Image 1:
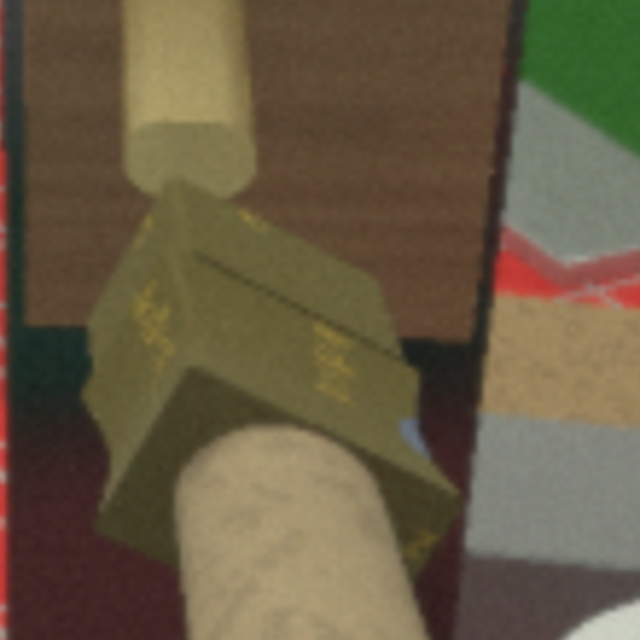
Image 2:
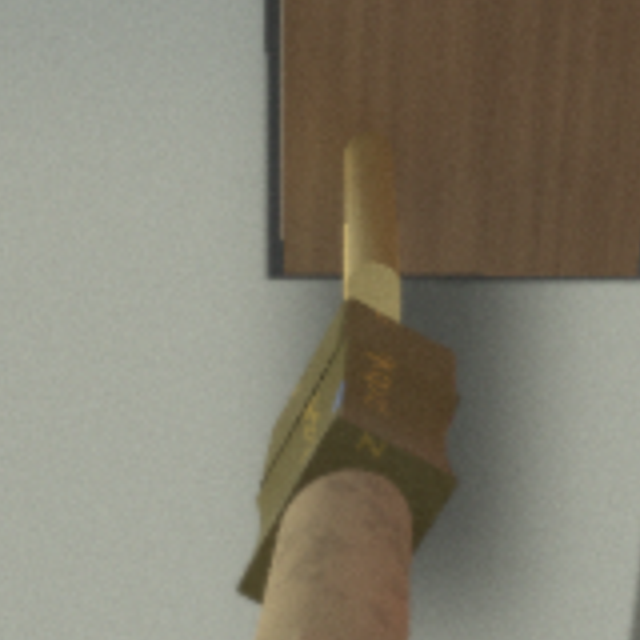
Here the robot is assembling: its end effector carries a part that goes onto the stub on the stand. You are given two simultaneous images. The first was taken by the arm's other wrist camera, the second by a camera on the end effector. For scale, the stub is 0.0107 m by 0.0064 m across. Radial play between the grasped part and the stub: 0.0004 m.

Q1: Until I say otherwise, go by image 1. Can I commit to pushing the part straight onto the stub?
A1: No. Swing the part's back end 4° left and 3° farther from the camera, pivoting on its leading end. Twist it 27° counterclockwise, as seen from its back end. Shift the part 3 mm left and 1 mm farther from the camera. Then slide it straight on.
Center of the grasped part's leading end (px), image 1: (233, 303)
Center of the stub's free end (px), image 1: (190, 159)
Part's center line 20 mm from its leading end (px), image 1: (261, 427)
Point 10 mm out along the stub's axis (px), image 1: (193, 213)
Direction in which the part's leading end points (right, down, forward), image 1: [-0.12, -0.58, 0.80]
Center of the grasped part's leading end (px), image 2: (362, 394)
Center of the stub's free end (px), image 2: (372, 306)
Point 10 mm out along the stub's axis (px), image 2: (373, 343)
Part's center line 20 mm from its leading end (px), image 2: (351, 478)
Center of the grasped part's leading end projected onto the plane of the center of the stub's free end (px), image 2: (361, 286)
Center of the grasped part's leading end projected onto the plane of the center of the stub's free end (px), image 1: (222, 144)
